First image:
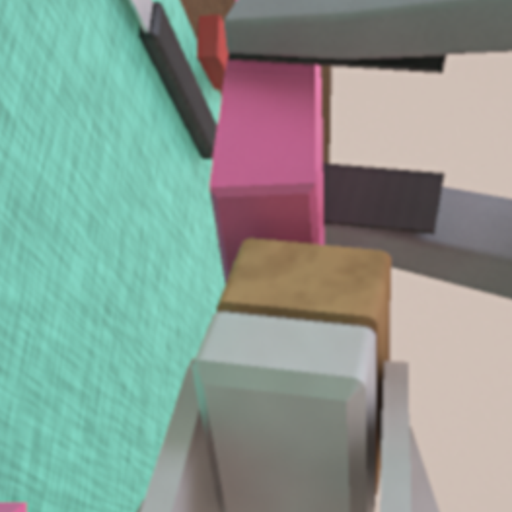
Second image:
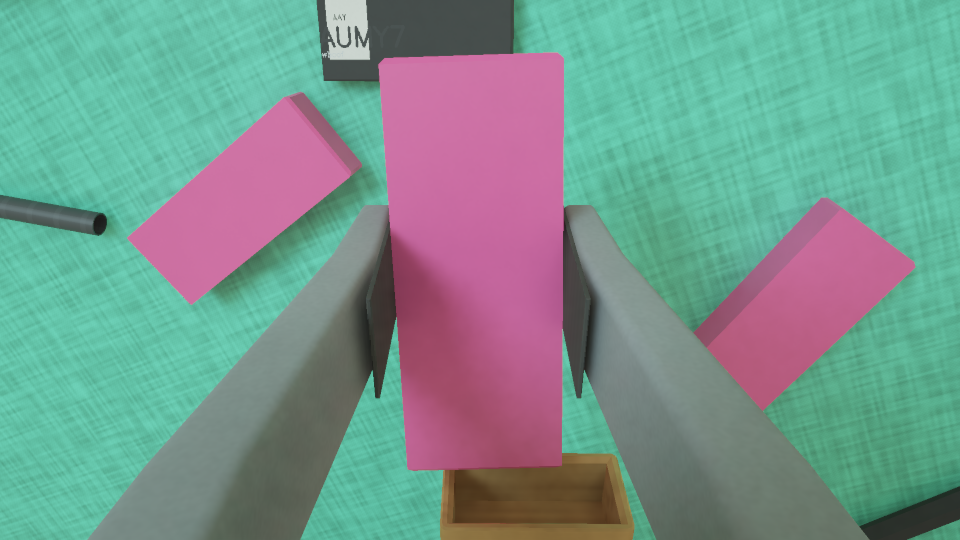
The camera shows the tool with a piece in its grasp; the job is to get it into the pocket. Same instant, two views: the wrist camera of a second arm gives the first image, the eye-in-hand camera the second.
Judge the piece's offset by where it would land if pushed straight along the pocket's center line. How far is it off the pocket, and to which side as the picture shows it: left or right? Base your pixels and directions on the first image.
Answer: 9 mm to the left

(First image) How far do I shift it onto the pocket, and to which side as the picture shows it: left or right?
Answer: 9 mm to the right

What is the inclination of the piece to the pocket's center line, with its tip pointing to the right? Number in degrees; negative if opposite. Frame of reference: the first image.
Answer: 12

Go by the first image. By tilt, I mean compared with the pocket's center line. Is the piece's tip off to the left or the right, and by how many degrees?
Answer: The right, 12°

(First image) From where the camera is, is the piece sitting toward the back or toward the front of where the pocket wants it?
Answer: front

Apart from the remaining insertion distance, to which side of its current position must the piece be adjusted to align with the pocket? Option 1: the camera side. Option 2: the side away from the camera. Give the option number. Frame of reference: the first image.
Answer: 2
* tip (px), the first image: [271, 273]
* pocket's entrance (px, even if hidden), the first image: [321, 339]
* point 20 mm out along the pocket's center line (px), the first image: [345, 250]
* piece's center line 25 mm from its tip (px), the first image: [276, 166]
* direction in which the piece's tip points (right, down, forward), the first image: [0.02, 0.66, -0.75]
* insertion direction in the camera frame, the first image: [-0.18, 0.62, -0.76]
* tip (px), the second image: [484, 452]
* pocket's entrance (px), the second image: [533, 487]
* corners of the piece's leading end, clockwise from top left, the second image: [418, 438], [550, 435], [556, 467], [413, 470]
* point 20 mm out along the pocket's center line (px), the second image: [539, 405]
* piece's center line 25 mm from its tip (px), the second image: [480, 334]
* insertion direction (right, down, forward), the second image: [-0.01, 0.88, 0.47]
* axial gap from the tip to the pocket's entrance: 0.2 cm
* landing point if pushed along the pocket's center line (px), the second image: [484, 461]
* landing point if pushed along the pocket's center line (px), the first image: [267, 284]
